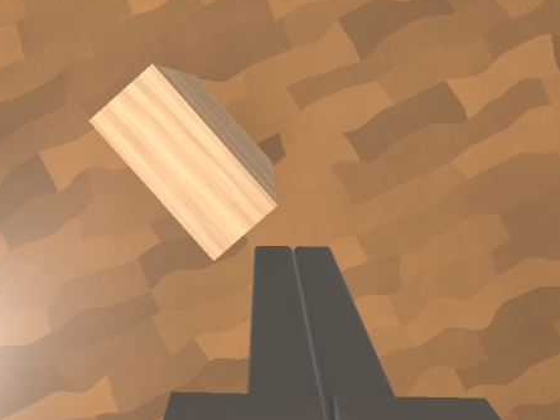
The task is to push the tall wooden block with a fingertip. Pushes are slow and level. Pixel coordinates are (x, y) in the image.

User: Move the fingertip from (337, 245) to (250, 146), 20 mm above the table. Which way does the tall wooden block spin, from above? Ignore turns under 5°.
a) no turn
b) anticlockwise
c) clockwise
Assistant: b
